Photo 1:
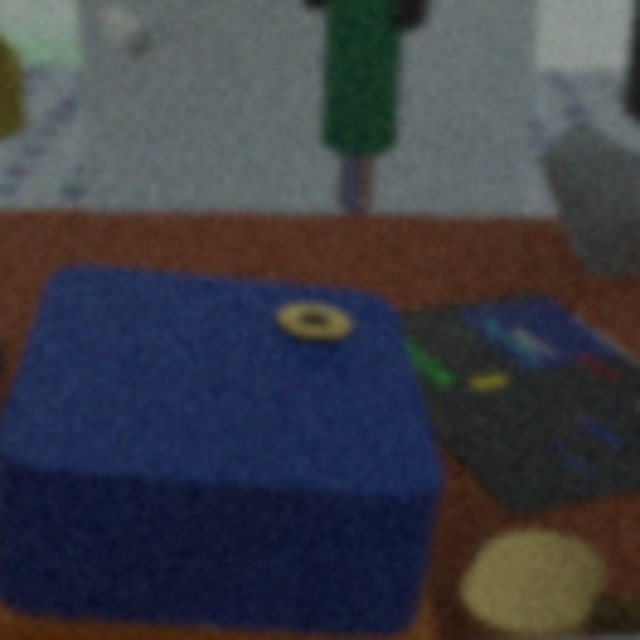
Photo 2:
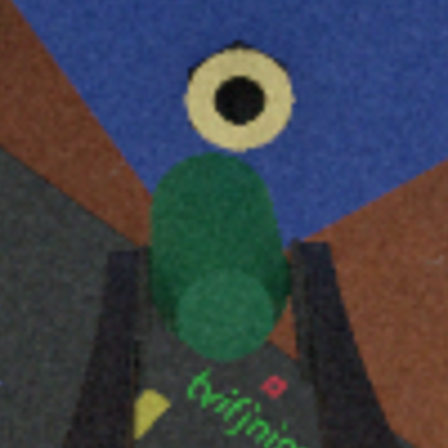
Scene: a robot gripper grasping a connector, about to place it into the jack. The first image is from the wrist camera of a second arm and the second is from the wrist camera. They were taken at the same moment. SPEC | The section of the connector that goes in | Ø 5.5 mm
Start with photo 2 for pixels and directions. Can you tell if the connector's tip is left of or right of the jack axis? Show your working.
Tip at [207, 180], jack at [239, 100]
Gap along the axis ≈ 19.9 mm
Pushed straight in, it lands at [204, 105]
Its miss has a component of 35.1 px left
Scale that way ≈ 9.06 px/mm
Offset = 35.1 / 9.06 = 3.9 mm
Final answer: Left
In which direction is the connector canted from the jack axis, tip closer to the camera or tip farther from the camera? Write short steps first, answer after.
If it were straight, the connector would be seen about 24° from end-on
It's seen about 16° from end-on
Its back end leans 24 - 16 = 8° closer to the camera, so its tip points farther from the camera
Final answer: Farther
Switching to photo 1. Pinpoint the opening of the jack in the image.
[314, 320]
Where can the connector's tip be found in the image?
[354, 208]
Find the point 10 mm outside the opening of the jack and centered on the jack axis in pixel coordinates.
[322, 262]
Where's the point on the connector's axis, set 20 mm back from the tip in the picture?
[361, 83]
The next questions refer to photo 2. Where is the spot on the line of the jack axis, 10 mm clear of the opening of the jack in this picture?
[242, 135]
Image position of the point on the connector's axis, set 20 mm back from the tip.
[215, 241]
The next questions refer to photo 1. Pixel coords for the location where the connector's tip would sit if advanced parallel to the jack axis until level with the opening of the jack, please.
[337, 326]
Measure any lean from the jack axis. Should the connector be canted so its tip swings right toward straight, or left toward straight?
Left
